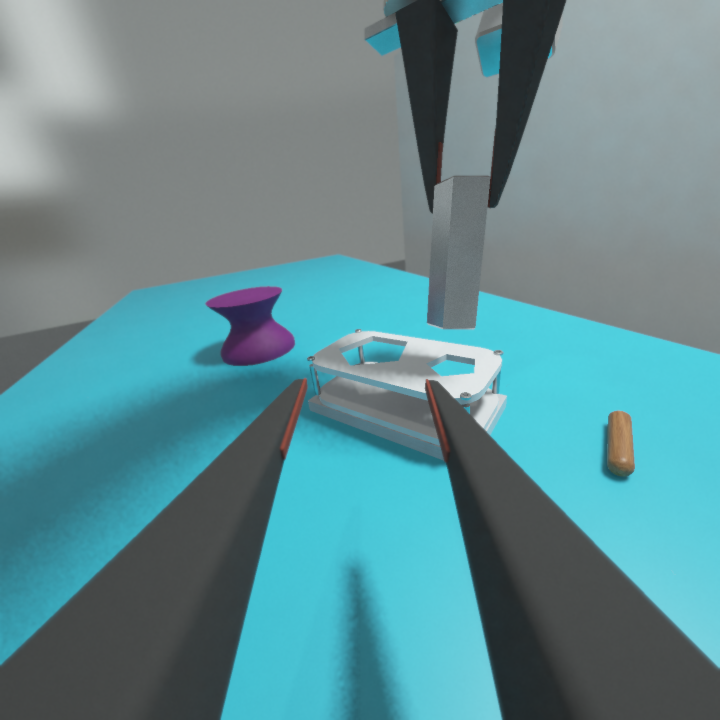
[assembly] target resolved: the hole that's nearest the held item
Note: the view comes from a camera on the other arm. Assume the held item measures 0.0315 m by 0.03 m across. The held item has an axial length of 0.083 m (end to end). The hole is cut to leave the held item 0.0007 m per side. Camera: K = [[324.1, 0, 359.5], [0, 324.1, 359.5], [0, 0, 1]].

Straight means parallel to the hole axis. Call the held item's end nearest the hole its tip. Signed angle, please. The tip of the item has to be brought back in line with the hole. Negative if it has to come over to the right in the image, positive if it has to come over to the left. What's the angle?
-4°

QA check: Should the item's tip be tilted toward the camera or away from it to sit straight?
The tip should be tilted 12° away from the camera.

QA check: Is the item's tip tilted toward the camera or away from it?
The tip is tilted 12° toward the camera.

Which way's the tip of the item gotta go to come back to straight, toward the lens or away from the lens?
Away
